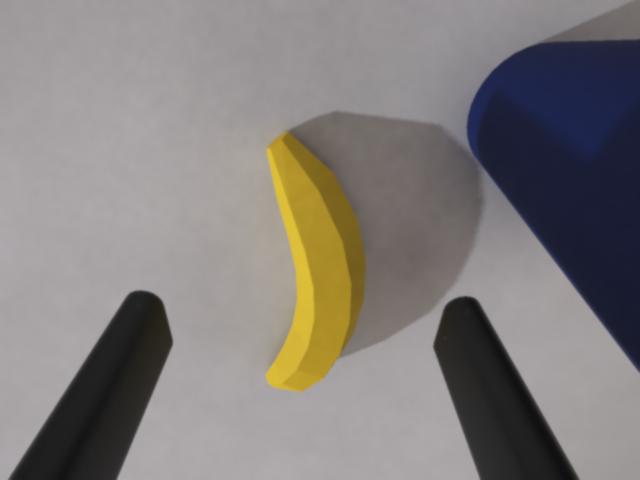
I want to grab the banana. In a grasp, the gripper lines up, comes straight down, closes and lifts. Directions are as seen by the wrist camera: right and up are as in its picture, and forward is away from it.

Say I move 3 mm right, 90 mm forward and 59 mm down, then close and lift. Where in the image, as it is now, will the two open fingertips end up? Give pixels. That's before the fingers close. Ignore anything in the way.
(248, 398) and (388, 399)

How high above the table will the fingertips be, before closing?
13 mm

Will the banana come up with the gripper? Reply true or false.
false
